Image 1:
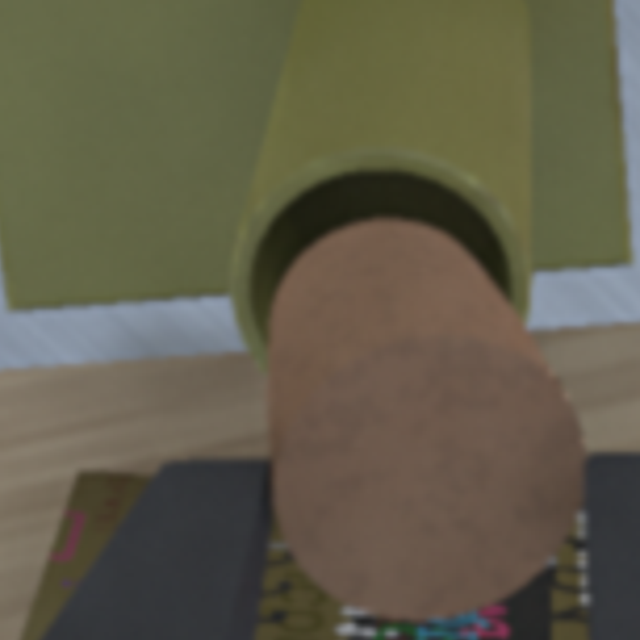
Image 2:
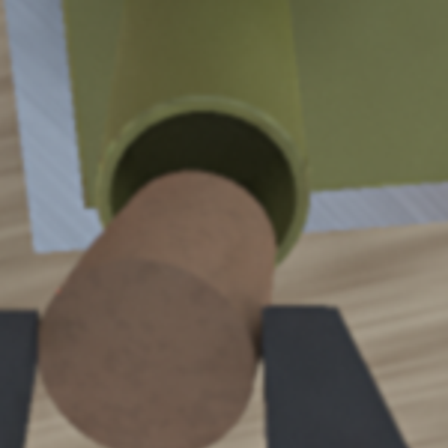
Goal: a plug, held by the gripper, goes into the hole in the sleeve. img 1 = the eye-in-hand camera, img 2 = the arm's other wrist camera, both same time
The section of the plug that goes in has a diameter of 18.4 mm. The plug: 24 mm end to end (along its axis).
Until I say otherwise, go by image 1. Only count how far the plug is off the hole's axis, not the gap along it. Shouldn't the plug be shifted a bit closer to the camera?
No
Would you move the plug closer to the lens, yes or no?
No
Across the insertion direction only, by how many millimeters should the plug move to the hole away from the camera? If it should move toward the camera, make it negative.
+1 mm
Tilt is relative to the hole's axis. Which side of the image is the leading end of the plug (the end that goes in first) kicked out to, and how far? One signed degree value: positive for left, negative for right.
10°
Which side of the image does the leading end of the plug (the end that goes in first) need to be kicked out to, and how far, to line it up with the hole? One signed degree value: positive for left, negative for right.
-10°
